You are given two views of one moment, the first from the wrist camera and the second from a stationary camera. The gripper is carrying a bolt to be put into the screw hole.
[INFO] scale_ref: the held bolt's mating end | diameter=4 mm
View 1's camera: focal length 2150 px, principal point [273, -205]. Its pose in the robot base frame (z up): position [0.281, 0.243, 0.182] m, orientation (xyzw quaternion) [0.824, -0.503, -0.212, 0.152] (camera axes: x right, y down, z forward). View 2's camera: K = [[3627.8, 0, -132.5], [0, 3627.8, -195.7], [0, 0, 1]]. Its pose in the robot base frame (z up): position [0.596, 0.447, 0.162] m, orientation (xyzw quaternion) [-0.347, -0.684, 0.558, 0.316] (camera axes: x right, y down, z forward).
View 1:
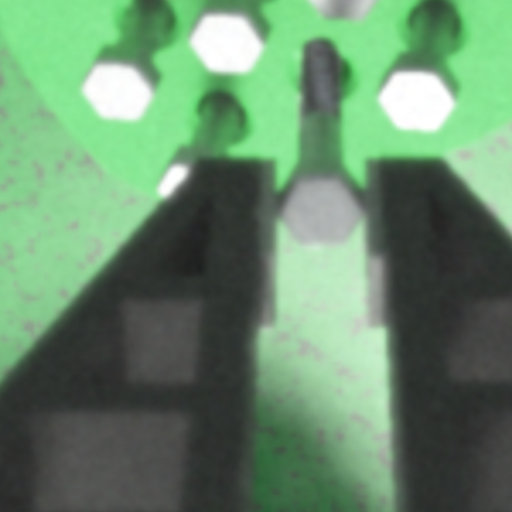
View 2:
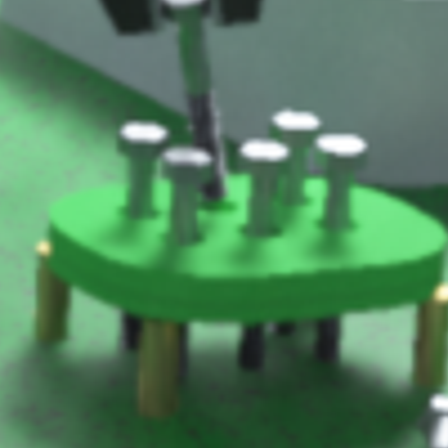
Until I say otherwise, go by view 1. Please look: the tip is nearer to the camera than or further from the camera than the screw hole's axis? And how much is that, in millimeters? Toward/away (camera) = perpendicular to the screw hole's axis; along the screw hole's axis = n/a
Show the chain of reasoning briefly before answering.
View 1: tip at [319, 54], screw hole at [324, 74]
View 2: tip at [214, 196], screw hole at [215, 205]
Let g be the gap along the axis, d the offset away from view 1's camera, and s the offset to the right in view 1
s ≈ -0.9 mm
In view 1 it looks -1.6 mm out along the axis: 0.6 g + 0.8 d = -1.6
In view 2 it looks 1.3 mm out along the axis: 0.96 g + 0.27 d + 0.08 s = 1.3
Solving: g = 2.5 mm, d = -3.9 mm
=> 3.9 mm nearer

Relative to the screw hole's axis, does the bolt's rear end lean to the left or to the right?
right

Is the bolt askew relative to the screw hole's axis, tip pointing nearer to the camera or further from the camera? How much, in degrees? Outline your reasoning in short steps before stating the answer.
Tip at [319, 54]
30 mm back along its center line: [320, 208]
If it were straight, that would be at [253, 269]
The difference has a component of 69.4 px nearer to the camera
At about 9.73 px/mm, that's 69.4 / 9.73 = 7.1 mm
Its rear end leans asin(7.1 / 30) = 14° that way, so its tip points further from the camera
=> 14 degrees further
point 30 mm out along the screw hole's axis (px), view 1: [259, 286]
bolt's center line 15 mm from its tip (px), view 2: [200, 98]
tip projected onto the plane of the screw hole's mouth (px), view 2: [213, 213]
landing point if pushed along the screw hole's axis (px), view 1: [324, 39]

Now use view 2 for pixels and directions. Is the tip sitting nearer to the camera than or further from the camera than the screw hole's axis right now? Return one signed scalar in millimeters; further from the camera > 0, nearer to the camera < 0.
-3.9

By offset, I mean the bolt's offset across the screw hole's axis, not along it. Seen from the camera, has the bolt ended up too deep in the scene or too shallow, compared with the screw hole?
Too shallow
